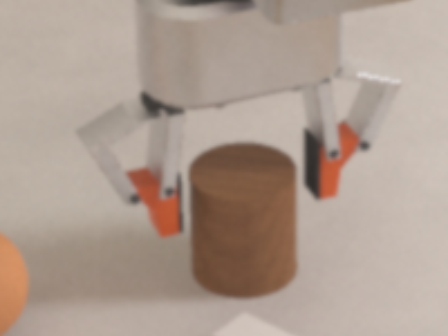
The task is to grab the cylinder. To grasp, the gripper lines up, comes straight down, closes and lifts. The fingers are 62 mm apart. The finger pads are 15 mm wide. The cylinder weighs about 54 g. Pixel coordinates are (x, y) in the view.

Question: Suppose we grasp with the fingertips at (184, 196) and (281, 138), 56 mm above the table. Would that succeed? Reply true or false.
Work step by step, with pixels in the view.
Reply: Way in: clear.
Between the pads: nothing. They close 4 mm short of it.
Answer: false
